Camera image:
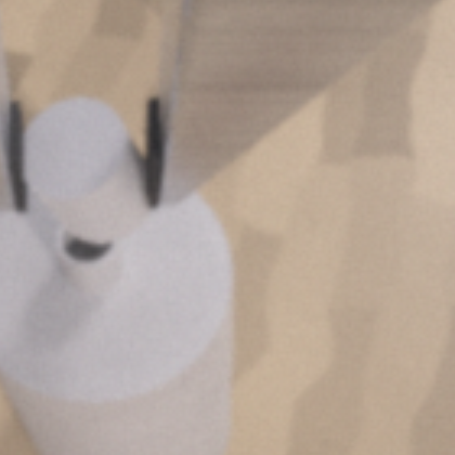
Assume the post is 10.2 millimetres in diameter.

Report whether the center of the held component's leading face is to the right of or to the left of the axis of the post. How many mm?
4.3 mm right
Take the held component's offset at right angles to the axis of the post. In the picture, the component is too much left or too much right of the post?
Too much right
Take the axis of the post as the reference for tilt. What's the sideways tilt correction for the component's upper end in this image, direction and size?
Right, 12°
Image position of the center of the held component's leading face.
(106, 195)
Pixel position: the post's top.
(87, 238)
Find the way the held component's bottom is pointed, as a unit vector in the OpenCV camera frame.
[0.32, 0.35, 0.88]
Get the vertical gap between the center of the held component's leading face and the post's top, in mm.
12.9
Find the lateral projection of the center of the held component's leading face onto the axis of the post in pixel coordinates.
(77, 198)
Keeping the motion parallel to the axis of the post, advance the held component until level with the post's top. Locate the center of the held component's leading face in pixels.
(115, 236)
